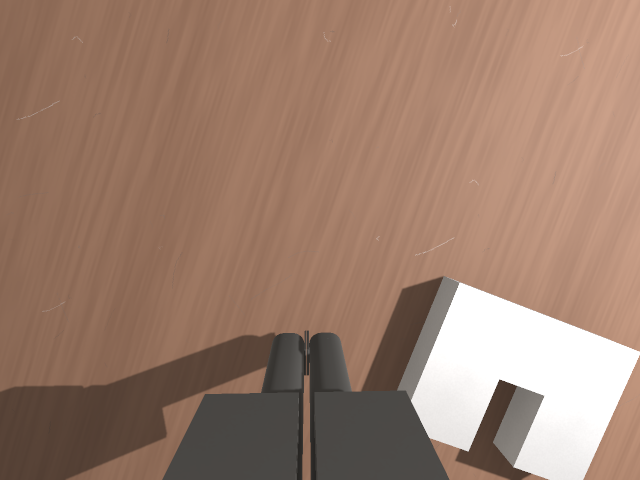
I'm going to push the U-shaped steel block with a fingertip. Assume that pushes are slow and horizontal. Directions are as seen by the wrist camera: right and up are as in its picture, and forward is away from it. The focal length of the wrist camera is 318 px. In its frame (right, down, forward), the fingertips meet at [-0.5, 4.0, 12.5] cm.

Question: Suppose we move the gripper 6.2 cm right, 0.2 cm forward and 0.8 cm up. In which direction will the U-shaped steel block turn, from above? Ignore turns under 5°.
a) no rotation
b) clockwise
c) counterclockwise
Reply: b

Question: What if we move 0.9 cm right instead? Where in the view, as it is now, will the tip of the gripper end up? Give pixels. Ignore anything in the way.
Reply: [330, 342]

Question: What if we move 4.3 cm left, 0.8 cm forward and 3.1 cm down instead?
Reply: [205, 410]
